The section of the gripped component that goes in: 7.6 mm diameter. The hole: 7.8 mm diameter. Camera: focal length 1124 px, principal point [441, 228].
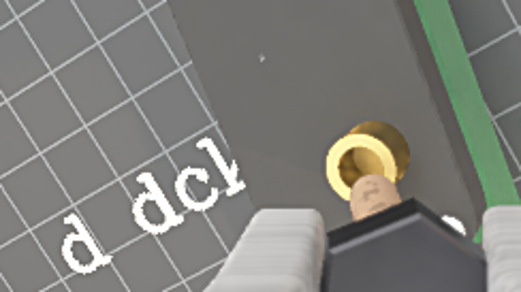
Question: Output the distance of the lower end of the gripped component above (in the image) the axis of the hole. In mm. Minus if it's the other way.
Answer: -2
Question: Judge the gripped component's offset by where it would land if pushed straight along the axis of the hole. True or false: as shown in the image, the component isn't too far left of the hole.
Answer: True
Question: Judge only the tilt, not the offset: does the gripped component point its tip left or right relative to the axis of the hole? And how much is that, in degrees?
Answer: Left, 20°
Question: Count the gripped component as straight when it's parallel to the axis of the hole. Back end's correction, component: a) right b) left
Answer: b
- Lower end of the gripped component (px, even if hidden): [373, 196]
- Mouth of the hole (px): [360, 169]
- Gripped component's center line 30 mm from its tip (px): [393, 264]
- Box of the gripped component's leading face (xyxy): [351, 175, 395, 217]
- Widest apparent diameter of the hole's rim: 48 px
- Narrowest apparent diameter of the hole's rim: 44 px
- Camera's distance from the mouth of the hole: 18.4 cm
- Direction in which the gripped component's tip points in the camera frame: [-0.15, -0.32, 0.94]
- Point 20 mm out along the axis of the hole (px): [325, 204]
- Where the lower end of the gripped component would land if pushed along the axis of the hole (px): [386, 182]
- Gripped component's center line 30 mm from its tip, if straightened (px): [316, 260]
